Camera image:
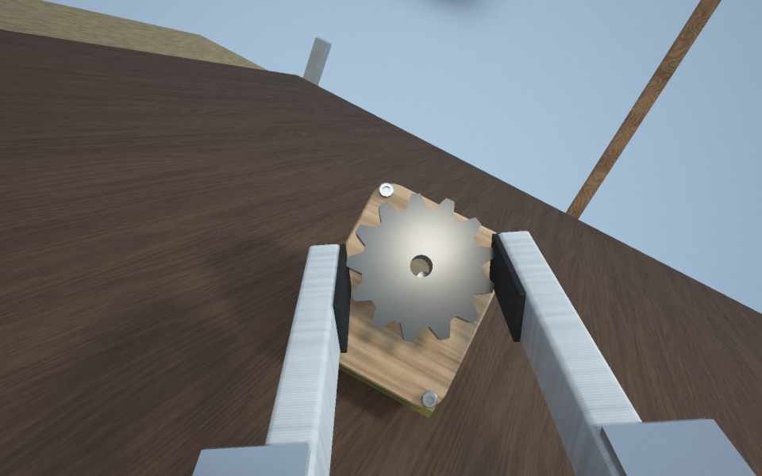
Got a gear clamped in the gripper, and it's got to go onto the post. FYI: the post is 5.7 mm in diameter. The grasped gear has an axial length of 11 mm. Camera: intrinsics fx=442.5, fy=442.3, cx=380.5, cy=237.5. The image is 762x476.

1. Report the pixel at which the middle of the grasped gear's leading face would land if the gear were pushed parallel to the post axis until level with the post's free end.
(417, 270)
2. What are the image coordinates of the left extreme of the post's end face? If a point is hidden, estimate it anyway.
(416, 279)
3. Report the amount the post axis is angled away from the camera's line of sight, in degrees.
5 deg
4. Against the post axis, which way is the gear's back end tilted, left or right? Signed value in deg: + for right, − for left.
2
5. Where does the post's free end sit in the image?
(424, 279)
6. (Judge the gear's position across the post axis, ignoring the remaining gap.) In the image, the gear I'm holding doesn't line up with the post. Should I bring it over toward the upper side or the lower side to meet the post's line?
lower
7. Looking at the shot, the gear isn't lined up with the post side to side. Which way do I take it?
Right
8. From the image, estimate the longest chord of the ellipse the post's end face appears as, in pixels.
15 px
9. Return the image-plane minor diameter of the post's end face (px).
15 px
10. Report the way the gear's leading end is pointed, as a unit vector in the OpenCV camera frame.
[0.00, 0.16, 0.99]
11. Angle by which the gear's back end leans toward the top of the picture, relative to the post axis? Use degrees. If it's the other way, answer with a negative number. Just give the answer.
0
